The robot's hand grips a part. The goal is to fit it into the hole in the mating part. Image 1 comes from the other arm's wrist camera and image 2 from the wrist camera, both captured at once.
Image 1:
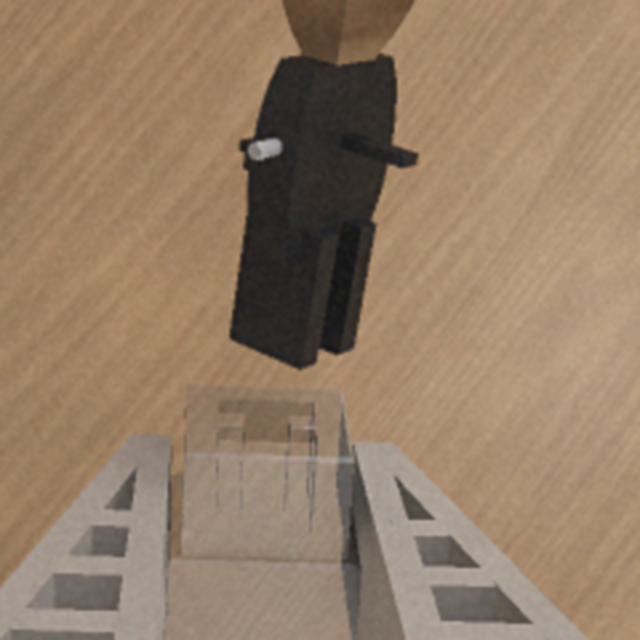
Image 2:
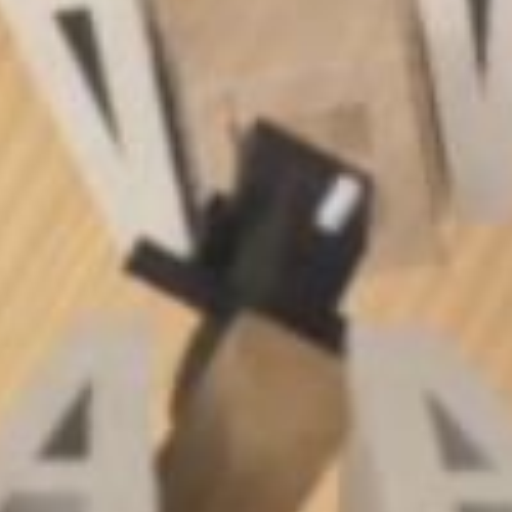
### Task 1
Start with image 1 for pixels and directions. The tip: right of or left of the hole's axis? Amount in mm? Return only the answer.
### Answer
2 mm right

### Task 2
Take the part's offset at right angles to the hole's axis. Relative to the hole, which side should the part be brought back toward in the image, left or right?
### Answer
Left

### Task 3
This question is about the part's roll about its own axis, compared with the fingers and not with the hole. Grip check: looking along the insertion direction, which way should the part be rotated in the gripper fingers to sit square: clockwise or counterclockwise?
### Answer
Counterclockwise

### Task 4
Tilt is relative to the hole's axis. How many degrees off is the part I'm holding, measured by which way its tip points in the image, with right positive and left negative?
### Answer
-5°

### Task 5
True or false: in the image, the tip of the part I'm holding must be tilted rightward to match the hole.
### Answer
True

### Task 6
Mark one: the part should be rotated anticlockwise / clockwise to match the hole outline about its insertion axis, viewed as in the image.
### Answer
anticlockwise

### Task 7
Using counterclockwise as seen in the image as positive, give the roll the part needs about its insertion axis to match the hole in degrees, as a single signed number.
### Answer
40

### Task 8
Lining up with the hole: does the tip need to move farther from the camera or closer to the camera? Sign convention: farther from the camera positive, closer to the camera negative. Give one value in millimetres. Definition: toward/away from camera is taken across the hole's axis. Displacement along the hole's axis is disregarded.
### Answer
+3

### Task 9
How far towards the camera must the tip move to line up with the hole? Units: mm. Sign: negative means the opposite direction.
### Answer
-3
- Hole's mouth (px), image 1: (267, 419)
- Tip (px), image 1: (291, 345)
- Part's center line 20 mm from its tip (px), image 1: (322, 155)
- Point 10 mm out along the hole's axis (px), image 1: (271, 332)
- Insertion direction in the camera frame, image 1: [-0.03, 0.90, 0.43]
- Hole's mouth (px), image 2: (310, 179)
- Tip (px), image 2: (283, 196)
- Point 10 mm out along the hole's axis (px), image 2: (317, 228)
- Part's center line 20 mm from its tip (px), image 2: (267, 310)
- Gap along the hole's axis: 10 mm
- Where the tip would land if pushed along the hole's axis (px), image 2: (278, 149)
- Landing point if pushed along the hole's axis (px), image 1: (286, 431)
